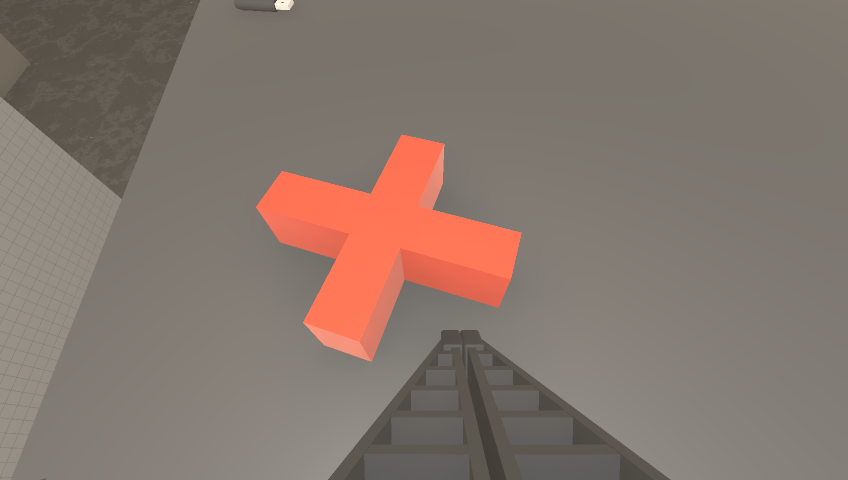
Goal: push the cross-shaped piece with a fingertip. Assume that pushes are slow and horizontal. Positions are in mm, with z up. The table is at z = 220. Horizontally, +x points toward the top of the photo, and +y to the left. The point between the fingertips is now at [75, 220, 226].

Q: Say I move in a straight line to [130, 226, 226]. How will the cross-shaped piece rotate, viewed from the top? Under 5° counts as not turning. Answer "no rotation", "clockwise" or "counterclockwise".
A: counterclockwise
